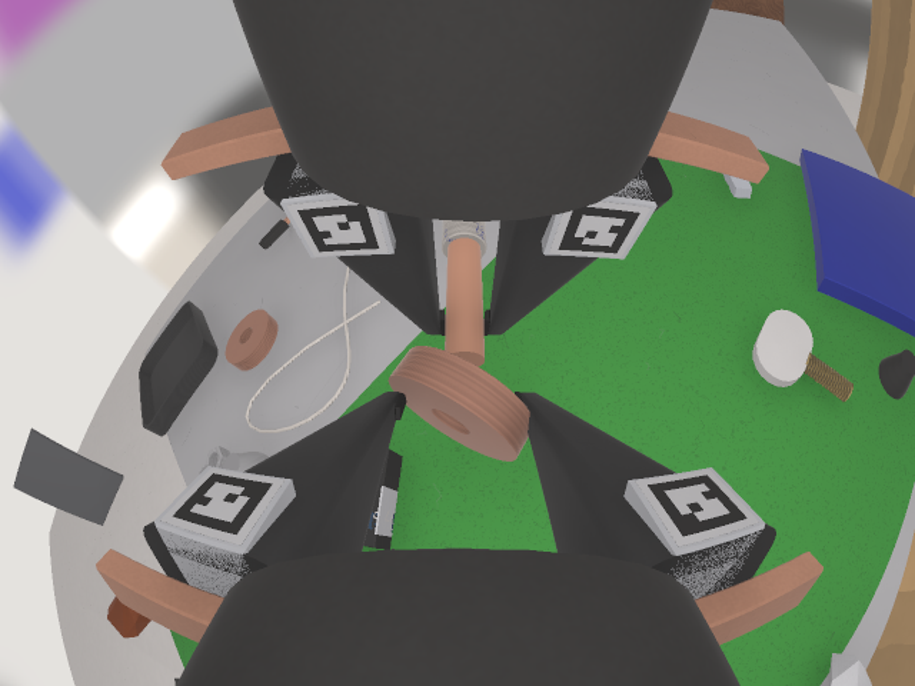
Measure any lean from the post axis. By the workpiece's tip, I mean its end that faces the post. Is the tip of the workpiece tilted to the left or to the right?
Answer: The tip is tilted to the right.

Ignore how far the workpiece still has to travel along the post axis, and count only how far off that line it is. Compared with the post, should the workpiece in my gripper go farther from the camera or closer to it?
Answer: It should go farther from the camera.

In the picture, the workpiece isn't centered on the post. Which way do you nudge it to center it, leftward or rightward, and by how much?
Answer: Leftward, 1 mm
